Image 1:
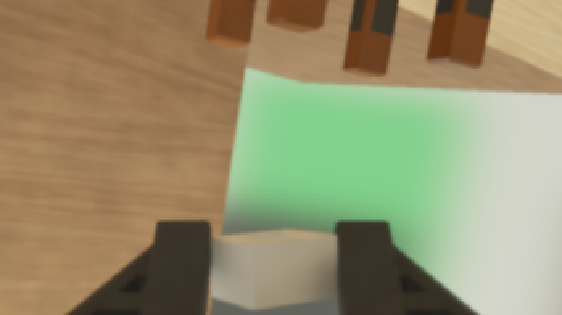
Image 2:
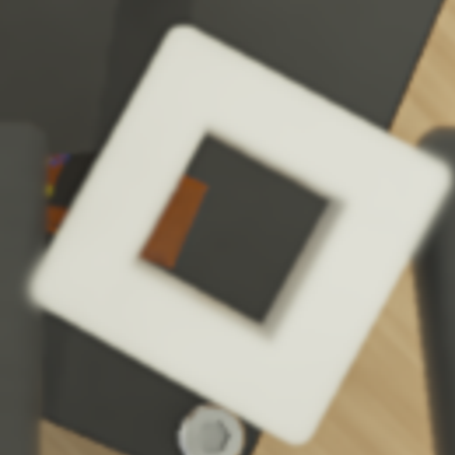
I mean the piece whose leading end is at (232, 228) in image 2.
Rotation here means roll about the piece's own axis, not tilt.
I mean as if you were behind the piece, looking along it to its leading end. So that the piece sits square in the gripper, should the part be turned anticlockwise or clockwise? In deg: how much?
anticlockwise, 28°
